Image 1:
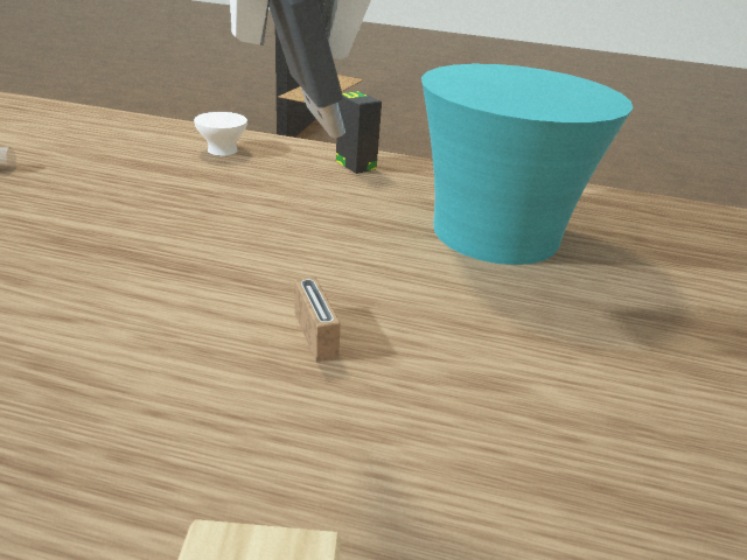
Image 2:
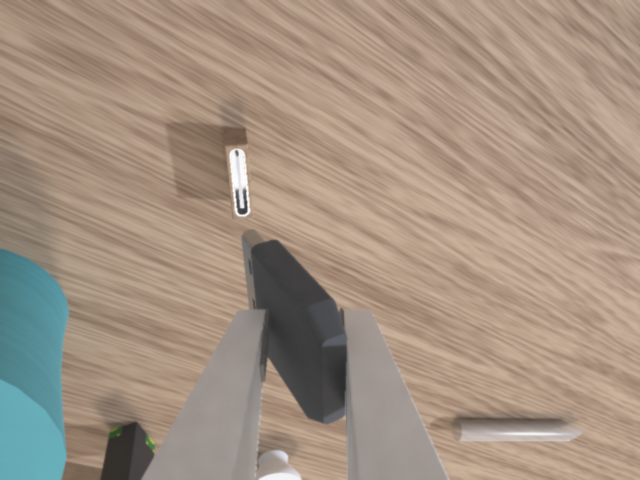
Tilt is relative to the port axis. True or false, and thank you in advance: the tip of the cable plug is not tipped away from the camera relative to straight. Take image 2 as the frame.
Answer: False

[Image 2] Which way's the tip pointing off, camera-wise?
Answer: Away from the camera.

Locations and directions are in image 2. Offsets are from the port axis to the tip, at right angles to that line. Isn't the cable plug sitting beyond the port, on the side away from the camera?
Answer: No

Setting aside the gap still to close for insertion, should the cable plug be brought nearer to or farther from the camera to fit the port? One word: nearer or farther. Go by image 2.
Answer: farther

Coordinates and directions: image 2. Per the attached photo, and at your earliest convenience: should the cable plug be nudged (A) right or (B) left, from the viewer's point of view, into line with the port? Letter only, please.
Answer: B

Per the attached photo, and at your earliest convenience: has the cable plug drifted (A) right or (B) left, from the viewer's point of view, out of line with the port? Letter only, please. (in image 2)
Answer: A

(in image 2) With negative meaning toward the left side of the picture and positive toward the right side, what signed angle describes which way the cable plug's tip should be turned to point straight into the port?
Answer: +19°

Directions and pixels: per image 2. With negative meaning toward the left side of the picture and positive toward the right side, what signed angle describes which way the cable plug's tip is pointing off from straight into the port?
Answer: -19°

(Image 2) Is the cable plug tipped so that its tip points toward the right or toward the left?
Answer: Its tip points toward the left.
